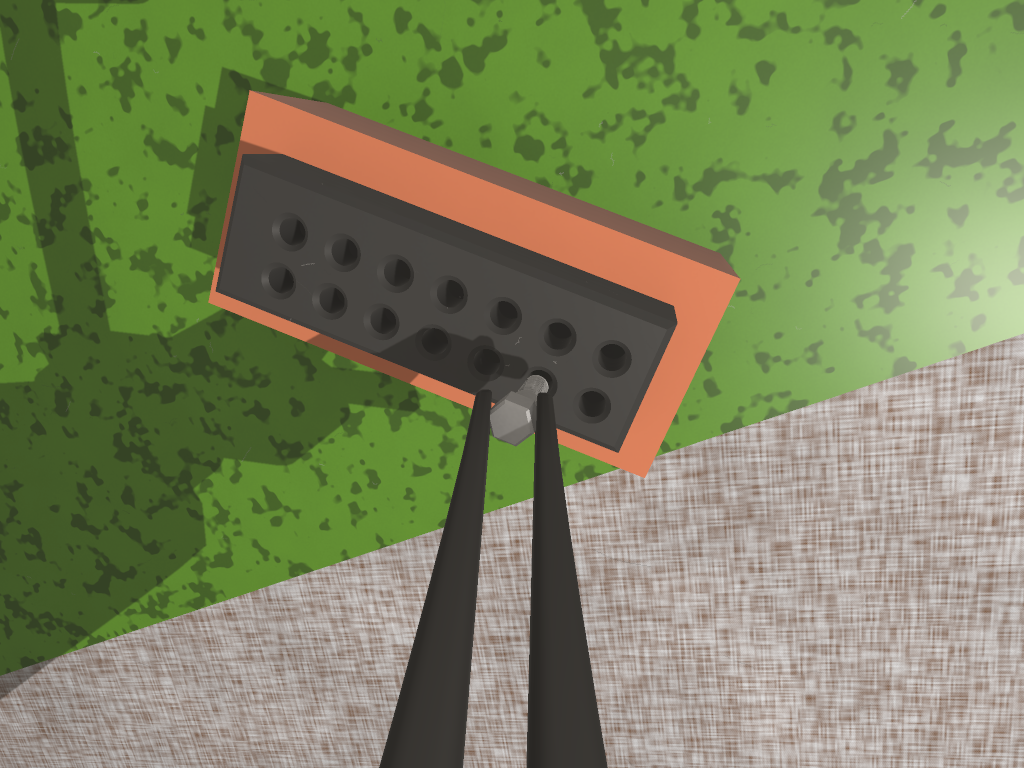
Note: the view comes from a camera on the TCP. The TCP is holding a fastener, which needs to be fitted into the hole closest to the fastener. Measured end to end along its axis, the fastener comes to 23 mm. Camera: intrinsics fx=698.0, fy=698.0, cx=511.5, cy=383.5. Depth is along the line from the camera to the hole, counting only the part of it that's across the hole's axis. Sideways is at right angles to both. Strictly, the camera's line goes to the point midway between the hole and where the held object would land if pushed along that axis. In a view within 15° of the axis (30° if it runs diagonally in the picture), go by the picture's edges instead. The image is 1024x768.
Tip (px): (536, 386)
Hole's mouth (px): (538, 384)
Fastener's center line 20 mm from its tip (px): (514, 418)
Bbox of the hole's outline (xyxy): [524, 371, 552, 397]
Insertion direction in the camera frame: [0.17, -0.31, 0.94]

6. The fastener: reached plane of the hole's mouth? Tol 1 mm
No
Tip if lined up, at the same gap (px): (533, 395)
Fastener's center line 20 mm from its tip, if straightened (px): (523, 415)
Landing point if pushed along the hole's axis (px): (541, 375)

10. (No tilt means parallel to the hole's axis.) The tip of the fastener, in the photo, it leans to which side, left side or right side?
right

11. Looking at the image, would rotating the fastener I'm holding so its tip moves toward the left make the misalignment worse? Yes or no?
No

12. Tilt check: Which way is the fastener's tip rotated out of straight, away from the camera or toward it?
The tip is rotated 5° toward the camera.

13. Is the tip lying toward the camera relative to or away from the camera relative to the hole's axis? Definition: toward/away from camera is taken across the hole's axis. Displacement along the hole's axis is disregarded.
Toward
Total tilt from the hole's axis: 7 deg
